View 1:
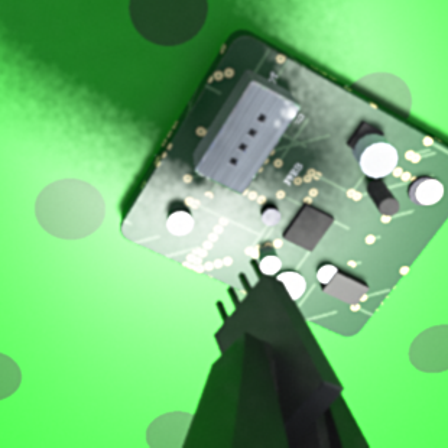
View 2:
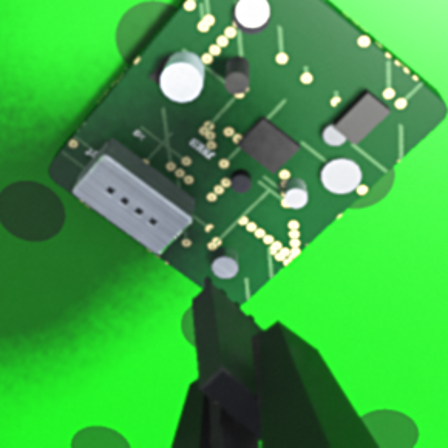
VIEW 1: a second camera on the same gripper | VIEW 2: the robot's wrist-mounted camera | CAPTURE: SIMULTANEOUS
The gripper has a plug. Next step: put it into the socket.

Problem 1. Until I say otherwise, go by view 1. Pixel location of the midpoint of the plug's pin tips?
(235, 281)
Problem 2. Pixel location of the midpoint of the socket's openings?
(247, 140)
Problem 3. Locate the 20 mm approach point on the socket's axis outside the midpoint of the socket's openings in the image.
(265, 189)
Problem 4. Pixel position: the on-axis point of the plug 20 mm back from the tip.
(275, 366)
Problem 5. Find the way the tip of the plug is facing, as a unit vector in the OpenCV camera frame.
[-0.27, -0.44, 0.86]
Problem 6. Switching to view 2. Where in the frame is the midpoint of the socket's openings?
(131, 207)
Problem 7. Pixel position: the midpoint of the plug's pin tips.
(229, 298)
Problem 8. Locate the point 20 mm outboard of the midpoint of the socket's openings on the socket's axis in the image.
(112, 270)
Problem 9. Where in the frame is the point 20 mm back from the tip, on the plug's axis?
(242, 366)
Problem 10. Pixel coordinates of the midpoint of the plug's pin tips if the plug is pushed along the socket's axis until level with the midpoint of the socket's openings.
(232, 243)
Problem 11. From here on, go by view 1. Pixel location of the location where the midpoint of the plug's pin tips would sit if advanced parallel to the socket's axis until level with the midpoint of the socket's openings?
(224, 232)
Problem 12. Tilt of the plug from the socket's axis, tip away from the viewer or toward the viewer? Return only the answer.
toward
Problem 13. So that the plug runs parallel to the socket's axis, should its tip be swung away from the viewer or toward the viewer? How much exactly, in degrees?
8.6 degrees away
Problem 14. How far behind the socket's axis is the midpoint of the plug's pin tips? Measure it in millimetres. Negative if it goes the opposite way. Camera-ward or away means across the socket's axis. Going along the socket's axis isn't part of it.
19
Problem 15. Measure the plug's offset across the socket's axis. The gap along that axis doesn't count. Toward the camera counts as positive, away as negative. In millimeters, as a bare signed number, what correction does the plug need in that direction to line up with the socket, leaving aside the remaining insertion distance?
19
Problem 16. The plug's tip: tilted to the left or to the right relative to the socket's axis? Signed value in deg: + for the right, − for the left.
-9.0
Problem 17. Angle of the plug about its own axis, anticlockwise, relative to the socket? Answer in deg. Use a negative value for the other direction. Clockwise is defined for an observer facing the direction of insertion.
-5.6
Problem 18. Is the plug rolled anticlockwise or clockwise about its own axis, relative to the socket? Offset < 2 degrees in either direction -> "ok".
clockwise
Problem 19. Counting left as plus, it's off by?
9 mm
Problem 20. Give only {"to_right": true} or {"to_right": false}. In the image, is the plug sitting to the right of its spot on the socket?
{"to_right": false}
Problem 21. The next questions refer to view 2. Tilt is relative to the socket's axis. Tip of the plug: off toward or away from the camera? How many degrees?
Away, 11.1°
